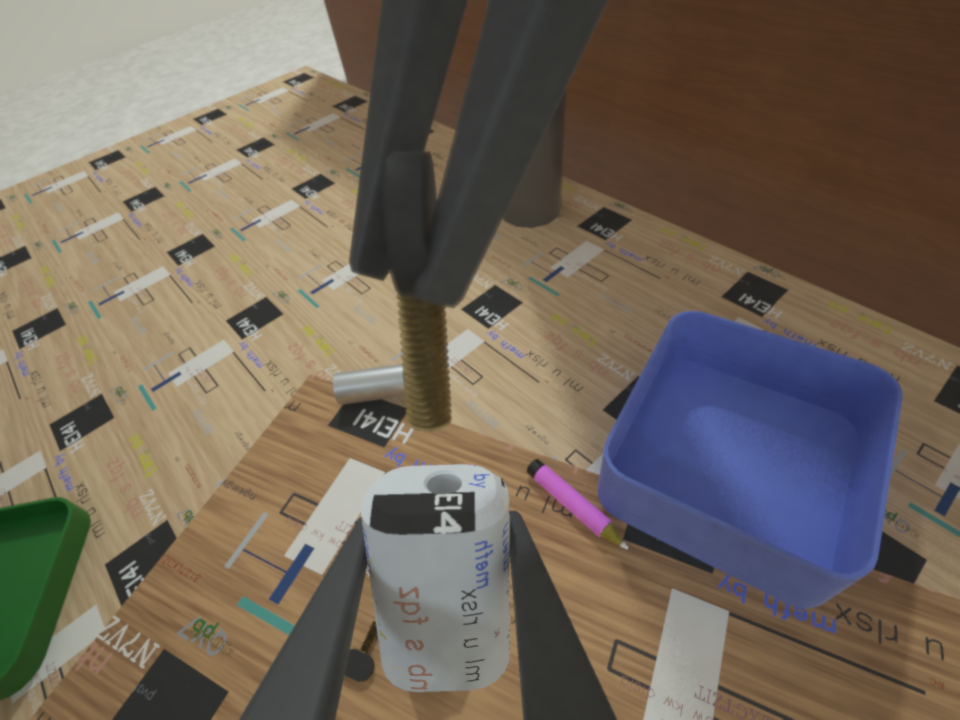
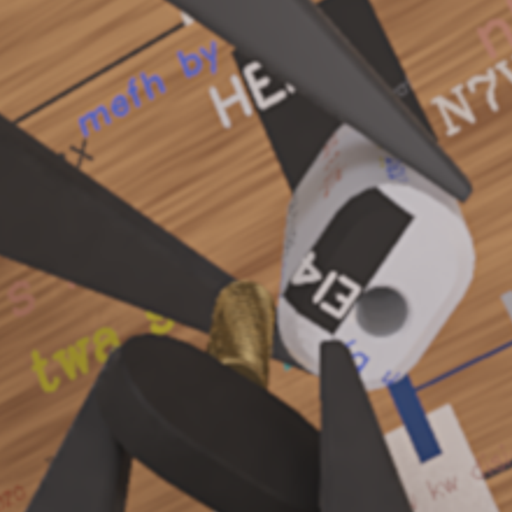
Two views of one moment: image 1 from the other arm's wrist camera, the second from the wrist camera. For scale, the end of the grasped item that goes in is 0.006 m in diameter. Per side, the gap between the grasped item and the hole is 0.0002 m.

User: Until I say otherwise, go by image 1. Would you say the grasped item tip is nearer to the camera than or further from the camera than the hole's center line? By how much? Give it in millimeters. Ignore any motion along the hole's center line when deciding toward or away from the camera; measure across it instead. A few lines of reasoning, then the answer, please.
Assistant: Image 1: tip at [429, 421], hole at [444, 481]
Image 2: tip at [245, 307], hole at [381, 313]
Let g be the gap along the axis, d the offset away from image 1's camera, and s the offset to the right in image 1
s ≈ -1.6 mm
In image 1 it looks 7.9 mm out along the axis: 0.82 g + 0.57 d + 0.01 s = 7.9
In image 2 it looks -13.3 mm across the axis (right is positive): 0.81 d - 0.58 s = -13.3
Solving: g = 21.9 mm, d = -17.6 mm
So: nearer, 17.6 mm

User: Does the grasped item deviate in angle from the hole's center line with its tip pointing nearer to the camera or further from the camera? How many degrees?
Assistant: 0°

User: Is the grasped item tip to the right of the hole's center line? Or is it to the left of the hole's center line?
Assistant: left
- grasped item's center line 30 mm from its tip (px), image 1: [412, 180]
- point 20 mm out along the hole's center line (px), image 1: [437, 380]
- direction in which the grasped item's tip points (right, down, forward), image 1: [0.03, 0.93, 0.37]
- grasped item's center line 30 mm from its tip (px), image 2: [220, 464]
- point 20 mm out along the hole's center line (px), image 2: [391, 390]
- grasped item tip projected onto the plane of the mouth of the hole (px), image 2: [257, 235]
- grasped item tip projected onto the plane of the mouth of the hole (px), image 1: [439, 551]

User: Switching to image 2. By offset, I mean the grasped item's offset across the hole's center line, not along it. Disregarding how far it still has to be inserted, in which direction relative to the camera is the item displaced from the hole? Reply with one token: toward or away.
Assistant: toward

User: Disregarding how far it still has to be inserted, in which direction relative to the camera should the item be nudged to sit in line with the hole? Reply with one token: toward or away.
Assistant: away
